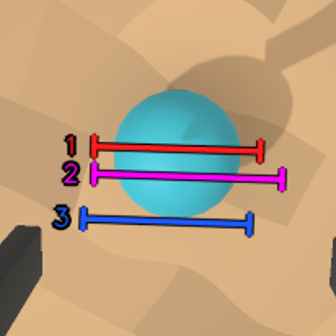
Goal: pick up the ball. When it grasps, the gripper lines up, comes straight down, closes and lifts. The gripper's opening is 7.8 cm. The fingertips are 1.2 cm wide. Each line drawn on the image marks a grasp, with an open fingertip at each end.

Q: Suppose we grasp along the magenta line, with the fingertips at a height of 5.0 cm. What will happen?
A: It slips out of the fingers as they lift.
